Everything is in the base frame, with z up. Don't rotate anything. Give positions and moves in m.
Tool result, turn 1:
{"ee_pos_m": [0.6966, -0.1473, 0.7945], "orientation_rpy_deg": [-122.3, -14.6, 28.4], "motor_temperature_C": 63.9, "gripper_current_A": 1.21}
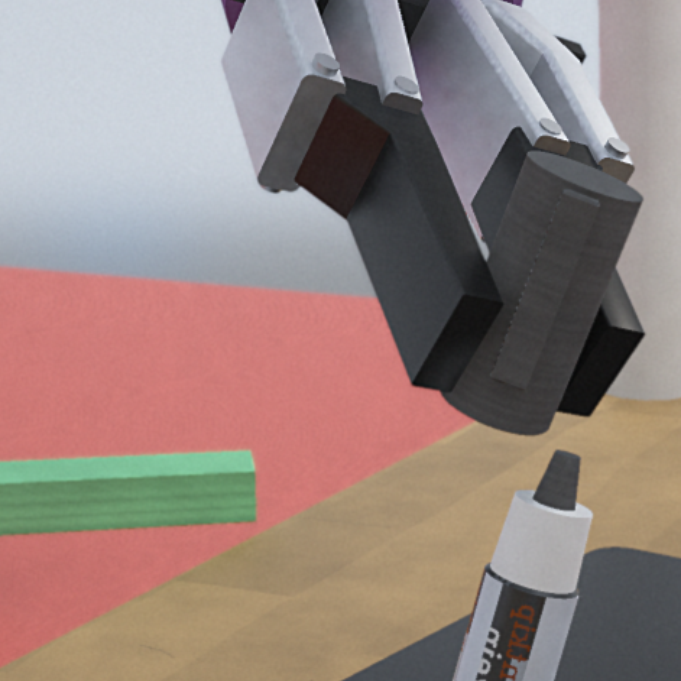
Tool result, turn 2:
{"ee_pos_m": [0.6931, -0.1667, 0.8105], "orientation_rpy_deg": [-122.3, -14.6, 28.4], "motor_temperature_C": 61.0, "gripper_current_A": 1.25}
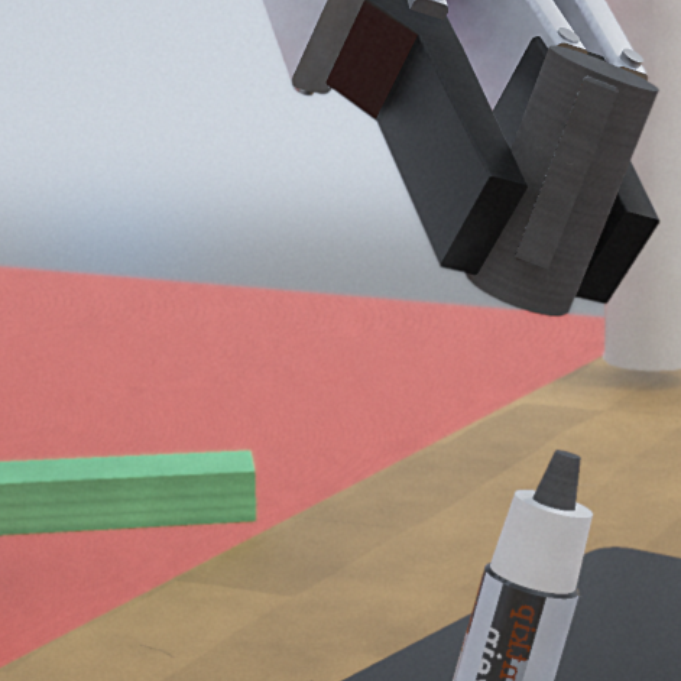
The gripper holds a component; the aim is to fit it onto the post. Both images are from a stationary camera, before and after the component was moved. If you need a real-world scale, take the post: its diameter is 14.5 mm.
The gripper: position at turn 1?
[0.6966, -0.1473, 0.7945]
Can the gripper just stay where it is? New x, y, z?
[0.6931, -0.1667, 0.8105]
